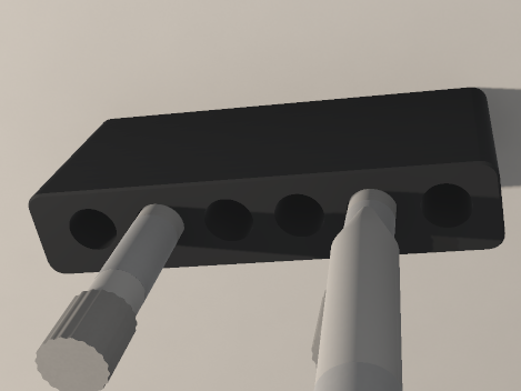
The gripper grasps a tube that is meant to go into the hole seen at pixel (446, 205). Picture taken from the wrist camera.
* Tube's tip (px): (366, 212)
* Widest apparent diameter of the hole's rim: 53 px
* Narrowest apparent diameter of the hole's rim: 44 px
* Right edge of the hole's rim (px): (473, 207)
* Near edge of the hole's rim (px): (448, 183)
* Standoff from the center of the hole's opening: 35 mm
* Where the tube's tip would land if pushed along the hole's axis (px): (379, 129)
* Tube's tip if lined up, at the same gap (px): (449, 303)
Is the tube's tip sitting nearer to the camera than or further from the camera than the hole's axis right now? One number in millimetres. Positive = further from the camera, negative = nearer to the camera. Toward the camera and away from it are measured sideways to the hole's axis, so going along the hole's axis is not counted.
-22
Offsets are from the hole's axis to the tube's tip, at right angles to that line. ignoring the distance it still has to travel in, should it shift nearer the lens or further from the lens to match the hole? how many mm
further from the lens, 22 mm
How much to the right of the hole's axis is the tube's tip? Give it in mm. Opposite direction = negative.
-19
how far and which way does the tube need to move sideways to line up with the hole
19 mm right
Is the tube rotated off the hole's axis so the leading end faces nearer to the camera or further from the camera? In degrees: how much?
1 degree nearer
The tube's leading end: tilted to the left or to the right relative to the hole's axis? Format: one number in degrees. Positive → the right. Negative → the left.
-4
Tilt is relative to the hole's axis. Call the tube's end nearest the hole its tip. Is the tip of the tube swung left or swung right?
It's swung left.
